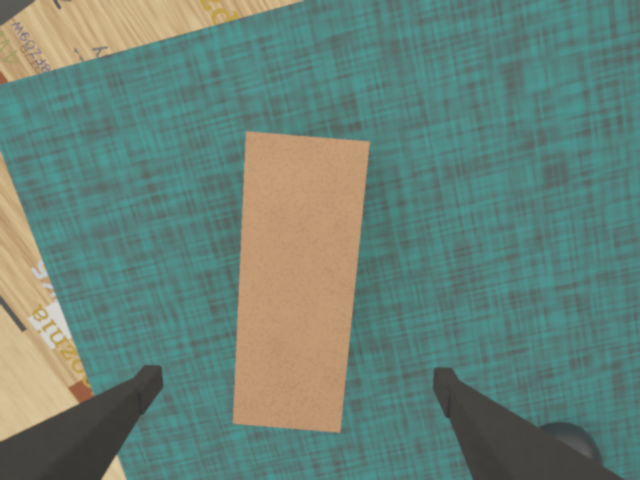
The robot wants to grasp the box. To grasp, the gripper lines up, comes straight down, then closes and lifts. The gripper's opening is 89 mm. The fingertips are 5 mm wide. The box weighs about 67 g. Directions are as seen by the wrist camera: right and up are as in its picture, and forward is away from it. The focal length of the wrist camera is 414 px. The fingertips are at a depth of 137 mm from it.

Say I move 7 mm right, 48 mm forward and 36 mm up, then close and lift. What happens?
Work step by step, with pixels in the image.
Open fingertips: [219, 259] and [419, 260]
Their height above the table: 23 mm
Way in: clear.
The fingers overlap it by 32 mm from their tips.
Width at the pads: 43 mm
Once gripped, the pads press on it about 5° from head-on.
Weight: about 67 g
Center of mass: [301, 272], 5 mm horizontally from the middle of where it's gripped
The pads can hold that.
Answer: It's held firmly, and lifts cleanly.

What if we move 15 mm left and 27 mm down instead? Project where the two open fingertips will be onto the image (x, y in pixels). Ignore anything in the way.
[118, 457] and [387, 460]

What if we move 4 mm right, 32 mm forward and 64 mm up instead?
[202, 194] and [420, 194]
